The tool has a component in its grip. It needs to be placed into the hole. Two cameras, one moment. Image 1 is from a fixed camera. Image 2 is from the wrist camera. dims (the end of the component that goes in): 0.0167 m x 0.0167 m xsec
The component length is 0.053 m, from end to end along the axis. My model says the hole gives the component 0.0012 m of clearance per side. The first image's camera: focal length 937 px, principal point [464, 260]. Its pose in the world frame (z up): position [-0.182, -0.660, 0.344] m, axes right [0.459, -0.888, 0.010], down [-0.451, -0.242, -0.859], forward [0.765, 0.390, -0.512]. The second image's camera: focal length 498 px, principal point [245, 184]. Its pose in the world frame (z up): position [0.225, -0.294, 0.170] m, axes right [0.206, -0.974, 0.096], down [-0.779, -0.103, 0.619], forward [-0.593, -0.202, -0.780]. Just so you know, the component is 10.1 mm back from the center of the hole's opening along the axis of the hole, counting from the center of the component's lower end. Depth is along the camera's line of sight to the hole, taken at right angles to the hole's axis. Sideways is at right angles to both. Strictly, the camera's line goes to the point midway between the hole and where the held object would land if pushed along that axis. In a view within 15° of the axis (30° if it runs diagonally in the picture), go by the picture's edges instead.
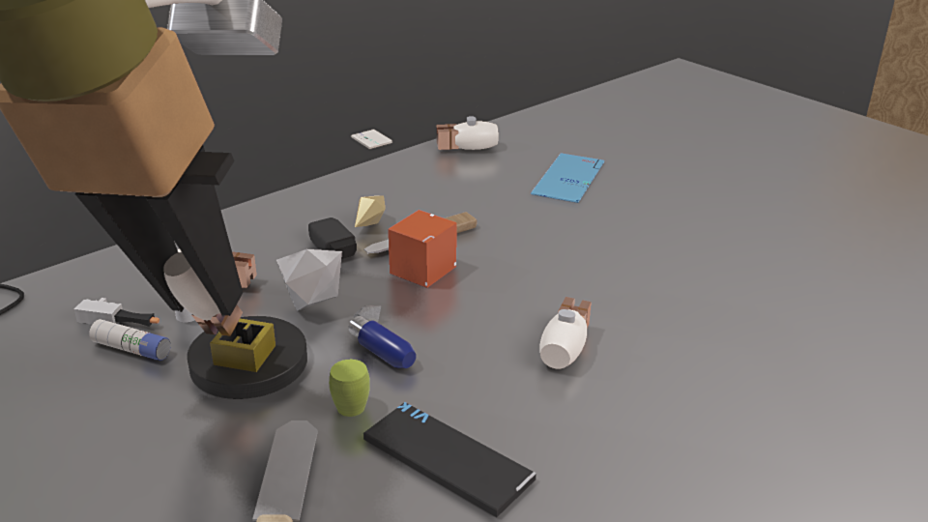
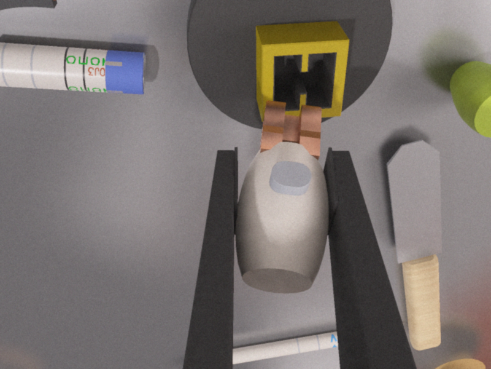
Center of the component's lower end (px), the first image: [225, 323]
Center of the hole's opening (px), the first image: [242, 332]
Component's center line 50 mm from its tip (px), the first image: [182, 267]
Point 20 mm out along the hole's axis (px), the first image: [238, 304]
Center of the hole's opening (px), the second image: [303, 83]
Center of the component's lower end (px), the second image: [290, 120]
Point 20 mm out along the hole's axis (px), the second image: [316, 115]
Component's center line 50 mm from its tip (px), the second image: [277, 269]
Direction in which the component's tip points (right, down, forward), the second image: [0.11, -0.85, 0.52]
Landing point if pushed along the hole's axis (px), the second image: [285, 104]
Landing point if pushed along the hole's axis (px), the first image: [227, 338]
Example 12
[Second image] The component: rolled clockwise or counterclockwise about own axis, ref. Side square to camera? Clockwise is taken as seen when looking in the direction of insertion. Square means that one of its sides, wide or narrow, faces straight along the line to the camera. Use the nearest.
Clockwise
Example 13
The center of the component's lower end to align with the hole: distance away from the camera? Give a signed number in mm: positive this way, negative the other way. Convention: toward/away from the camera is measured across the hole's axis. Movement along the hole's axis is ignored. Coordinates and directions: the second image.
-4.8
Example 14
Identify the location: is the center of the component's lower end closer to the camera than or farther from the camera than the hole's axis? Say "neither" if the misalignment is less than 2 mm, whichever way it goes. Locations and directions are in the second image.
Farther
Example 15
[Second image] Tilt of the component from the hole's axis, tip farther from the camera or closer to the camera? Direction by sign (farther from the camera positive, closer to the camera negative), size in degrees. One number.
-15
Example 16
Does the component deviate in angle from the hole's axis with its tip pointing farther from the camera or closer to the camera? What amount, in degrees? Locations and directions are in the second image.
Closer, 15°
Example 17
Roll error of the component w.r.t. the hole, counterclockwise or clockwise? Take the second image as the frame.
Clockwise
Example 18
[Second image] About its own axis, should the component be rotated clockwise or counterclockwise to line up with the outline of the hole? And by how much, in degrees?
Counterclockwise, 5°
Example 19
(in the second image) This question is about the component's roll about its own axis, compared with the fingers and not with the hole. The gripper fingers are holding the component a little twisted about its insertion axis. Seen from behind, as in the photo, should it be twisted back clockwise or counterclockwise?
Counterclockwise
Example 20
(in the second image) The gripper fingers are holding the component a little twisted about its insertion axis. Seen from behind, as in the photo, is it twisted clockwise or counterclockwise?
Clockwise
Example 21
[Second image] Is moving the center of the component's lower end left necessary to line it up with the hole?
No
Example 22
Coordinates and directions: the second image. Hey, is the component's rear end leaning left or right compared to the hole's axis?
Left
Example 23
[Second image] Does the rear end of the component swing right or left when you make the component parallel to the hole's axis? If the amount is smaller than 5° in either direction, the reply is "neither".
Right
